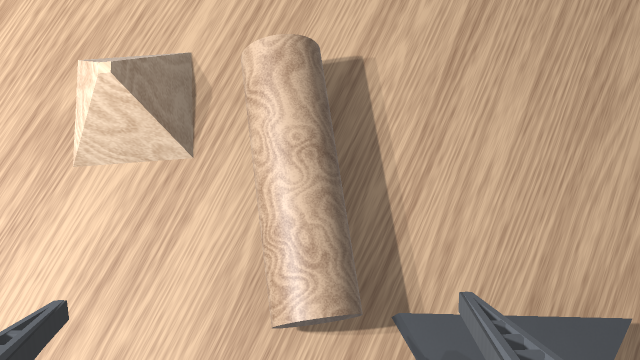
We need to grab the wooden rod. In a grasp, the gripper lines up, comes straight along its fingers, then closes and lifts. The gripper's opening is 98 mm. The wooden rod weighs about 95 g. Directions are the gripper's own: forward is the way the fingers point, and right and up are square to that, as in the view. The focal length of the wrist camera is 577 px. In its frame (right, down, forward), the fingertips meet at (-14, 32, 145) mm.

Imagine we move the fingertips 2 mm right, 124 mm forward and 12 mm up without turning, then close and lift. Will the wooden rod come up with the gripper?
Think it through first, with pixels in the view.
Open fingertips: (180, 164) and (395, 160)
Their height above the table: 25 mm
Way in: clear.
The fingers overlap it by 18 mm from their tips.
Width at the pads: 38 mm
Once gripped, the pads press on it about 15° from head-on.
Weight: about 95 g
Center of mass: (297, 179)
The pads can hold that.
Answer: Yes.
